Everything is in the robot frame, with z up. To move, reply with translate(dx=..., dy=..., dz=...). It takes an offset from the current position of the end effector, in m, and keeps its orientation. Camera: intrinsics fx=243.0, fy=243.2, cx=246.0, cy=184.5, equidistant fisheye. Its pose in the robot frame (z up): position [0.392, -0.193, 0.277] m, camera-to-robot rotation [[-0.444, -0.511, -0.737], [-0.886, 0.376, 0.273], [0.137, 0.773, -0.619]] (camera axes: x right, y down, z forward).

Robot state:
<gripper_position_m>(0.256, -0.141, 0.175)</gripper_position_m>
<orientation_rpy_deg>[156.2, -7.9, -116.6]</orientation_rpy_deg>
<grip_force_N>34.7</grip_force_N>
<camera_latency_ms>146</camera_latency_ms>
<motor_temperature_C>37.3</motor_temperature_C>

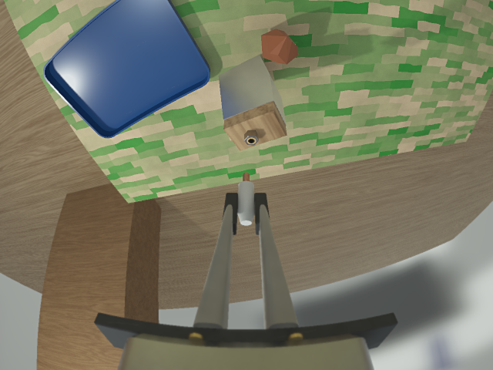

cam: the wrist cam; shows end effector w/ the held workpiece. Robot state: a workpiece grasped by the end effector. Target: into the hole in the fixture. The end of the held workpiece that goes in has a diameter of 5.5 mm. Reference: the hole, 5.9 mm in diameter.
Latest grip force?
34.7 N
